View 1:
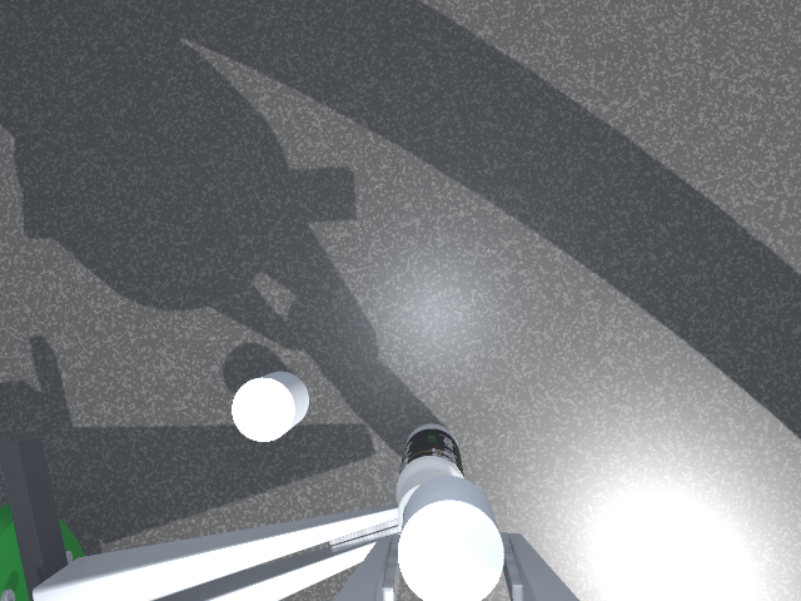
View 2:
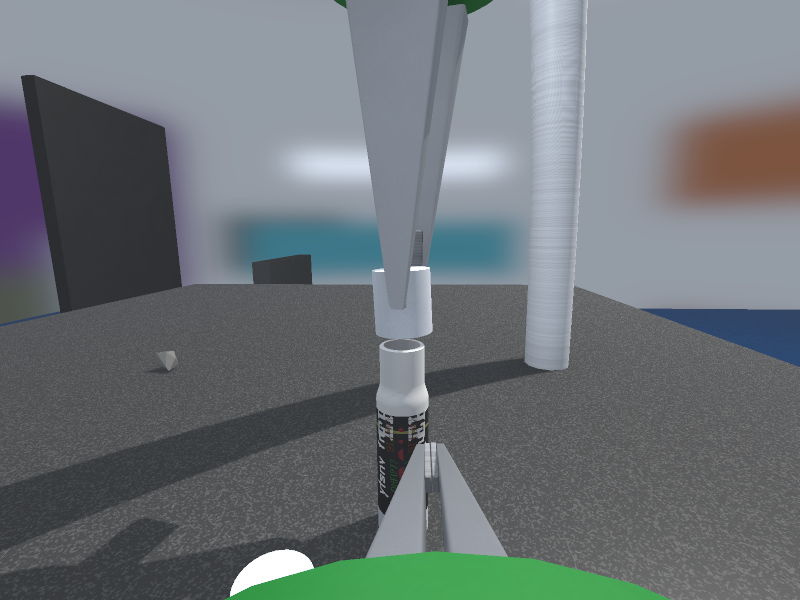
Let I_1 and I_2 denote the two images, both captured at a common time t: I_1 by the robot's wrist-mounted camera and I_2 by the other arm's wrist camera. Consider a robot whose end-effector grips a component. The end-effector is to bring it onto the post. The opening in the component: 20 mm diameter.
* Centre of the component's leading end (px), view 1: (448,520)
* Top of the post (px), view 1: (430,517)
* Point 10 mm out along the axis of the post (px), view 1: (430,529)
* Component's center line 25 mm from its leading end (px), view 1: (450,551)
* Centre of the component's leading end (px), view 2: (404,331)
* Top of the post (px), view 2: (402,344)
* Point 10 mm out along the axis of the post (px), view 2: (401,321)
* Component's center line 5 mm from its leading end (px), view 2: (403,320)
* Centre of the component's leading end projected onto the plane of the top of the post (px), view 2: (404,341)
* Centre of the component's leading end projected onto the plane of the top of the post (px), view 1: (448,515)
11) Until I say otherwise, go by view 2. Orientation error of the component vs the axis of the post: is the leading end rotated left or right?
Right
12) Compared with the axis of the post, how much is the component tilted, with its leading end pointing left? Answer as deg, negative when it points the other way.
-3
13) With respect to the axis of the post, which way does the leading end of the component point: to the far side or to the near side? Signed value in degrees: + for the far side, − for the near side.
-1
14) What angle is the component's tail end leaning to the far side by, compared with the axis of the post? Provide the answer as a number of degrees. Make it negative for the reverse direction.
1
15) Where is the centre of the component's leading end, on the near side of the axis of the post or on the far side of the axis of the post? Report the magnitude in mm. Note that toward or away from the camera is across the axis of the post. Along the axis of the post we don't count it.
Far side, 4.9 mm
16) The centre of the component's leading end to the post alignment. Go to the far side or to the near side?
Near side
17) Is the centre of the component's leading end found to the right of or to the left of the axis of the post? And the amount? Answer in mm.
Right, 1.0 mm
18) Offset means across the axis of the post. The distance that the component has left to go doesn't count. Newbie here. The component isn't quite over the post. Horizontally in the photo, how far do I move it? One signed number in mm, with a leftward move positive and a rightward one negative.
+1.0 mm
